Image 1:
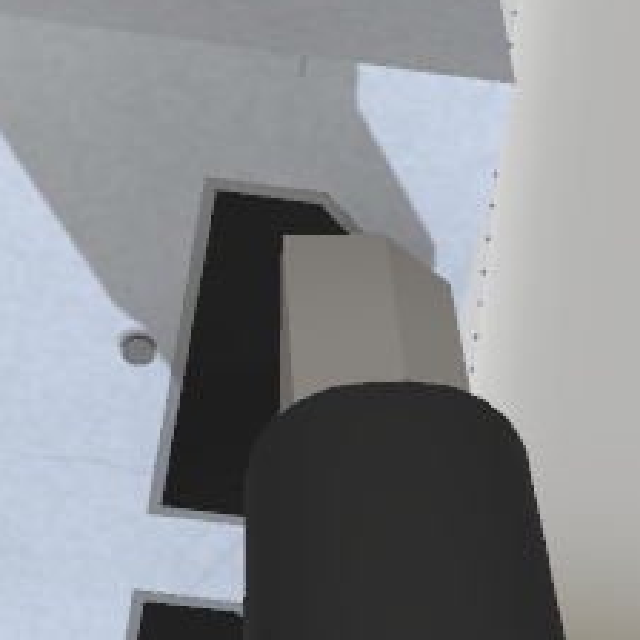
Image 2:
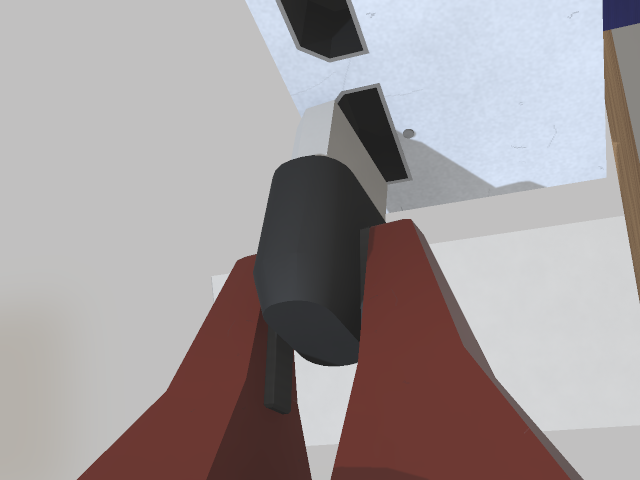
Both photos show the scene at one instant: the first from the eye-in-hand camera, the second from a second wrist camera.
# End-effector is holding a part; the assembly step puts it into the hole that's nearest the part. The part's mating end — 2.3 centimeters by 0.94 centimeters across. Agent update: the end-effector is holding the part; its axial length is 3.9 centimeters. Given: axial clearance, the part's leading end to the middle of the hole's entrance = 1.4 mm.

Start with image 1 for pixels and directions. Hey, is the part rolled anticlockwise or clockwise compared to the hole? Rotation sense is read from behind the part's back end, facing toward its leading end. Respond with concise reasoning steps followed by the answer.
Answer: Across its leading end, its midline runs from (279, 396) to (443, 394)
Matched to the hole, that would run from (280, 387) to (442, 404)
So it's rolled about 8° anticlockwise
So: anticlockwise

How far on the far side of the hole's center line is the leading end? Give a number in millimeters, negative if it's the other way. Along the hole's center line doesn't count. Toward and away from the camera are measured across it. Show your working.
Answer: Image 1: leading end at (361, 395), hole at (269, 364)
Image 2: leading end at (340, 150), hole at (368, 140)
Let g be the gap along the axis, d the offset away from image 1's camera, and s the offset to the right in image 1
s ≈ 5.2 mm
In image 1 it looks 1.7 mm out along the axis: 0.64 g + 0.77 d - 0.02 s = 1.7
In image 2 it looks 2.0 mm out along the axis: 0.69 g - 0.63 d + 0.35 s = 2.0
Solving: g = 1.4 mm, d = 1.2 mm
So: 1.2

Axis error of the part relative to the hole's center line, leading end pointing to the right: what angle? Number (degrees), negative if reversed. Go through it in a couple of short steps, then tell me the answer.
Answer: Leading end at (361, 395)
10 mm back along its center line: (375, 523)
If it were straight, that would be at (369, 522)
The difference has a component of 6.8 px to the right
At about 18.9 px/mm, that's 6.8 / 18.9 = 0.4 mm
Its back end leans asin(0.4 / 10) = 2° that way, so its leading end points to the left
So: -2

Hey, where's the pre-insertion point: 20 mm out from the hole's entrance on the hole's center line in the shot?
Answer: (270, 633)

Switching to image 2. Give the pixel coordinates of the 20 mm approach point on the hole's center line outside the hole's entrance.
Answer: (364, 224)

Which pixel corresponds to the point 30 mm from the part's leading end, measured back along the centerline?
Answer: (322, 285)

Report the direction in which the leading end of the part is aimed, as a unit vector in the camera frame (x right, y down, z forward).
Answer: [0.10, -0.79, 0.60]

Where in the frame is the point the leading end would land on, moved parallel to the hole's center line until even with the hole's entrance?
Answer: (340, 145)

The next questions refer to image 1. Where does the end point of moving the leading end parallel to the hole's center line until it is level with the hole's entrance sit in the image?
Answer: (360, 379)
